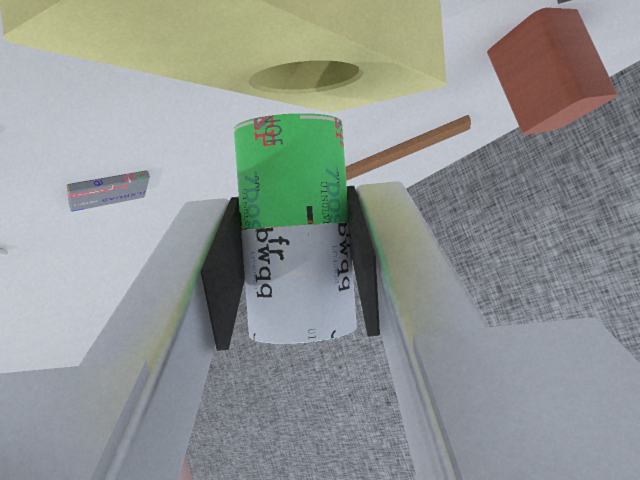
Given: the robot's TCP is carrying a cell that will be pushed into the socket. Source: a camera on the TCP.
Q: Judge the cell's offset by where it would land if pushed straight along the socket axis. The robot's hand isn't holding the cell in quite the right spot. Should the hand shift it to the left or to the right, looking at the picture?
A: It should shift it to the right.

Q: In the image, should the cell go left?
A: No

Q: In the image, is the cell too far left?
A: Yes

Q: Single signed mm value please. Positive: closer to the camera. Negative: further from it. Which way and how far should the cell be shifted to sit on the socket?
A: -4.1
